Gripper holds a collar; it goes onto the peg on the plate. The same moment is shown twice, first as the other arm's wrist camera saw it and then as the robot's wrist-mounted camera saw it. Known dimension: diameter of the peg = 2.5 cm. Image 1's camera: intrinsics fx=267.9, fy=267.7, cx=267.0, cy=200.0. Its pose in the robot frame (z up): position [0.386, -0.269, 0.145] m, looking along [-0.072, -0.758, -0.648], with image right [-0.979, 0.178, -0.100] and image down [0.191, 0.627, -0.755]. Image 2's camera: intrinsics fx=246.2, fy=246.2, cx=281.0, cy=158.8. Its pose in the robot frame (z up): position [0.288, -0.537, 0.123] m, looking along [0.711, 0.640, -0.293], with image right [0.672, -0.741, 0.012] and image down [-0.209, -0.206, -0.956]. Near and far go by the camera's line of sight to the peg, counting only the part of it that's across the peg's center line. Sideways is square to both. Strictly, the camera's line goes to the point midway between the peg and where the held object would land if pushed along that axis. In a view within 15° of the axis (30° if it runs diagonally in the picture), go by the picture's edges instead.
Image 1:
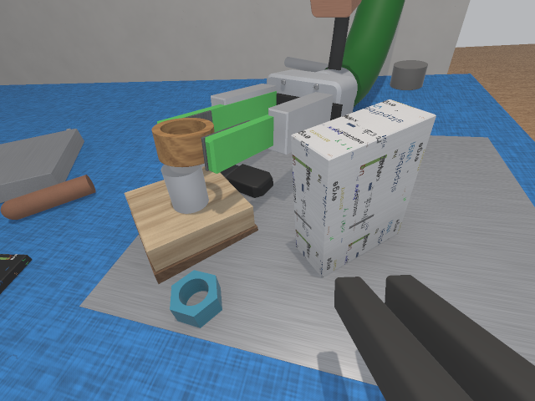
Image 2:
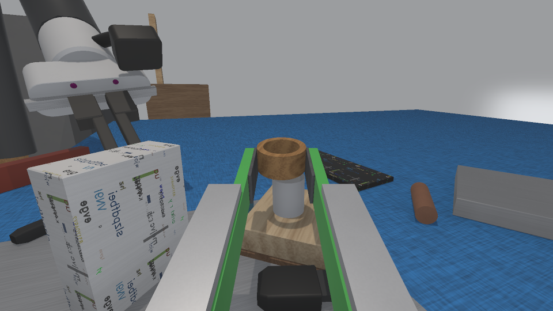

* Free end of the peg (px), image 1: (181, 166)
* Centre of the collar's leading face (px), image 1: (188, 154)
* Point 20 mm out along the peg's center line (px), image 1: (173, 137)
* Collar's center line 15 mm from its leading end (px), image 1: (184, 131)
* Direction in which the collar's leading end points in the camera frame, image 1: [-0.01, 0.83, 0.56]
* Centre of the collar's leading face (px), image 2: (281, 168)
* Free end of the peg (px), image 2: (288, 176)
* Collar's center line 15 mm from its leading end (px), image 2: (281, 149)
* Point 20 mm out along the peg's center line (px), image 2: (288, 151)
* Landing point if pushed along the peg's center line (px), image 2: (281, 178)
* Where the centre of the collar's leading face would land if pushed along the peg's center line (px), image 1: (191, 166)
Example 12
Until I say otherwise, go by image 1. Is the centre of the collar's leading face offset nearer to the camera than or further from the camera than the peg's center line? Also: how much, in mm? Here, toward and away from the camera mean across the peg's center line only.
Nearer, 2.5 mm
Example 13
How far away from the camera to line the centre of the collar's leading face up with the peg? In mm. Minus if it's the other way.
2.5
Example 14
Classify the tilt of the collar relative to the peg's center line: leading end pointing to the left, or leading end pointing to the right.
Left
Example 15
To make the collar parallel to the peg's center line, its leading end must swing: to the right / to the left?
Right
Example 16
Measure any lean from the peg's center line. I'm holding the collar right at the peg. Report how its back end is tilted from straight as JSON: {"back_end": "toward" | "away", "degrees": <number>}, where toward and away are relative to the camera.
{"back_end": "away", "degrees": 3}
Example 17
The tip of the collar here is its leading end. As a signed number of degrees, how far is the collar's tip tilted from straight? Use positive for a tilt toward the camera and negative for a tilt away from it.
+3°
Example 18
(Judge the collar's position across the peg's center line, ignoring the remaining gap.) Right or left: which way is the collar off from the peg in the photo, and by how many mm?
Right, 5.9 mm
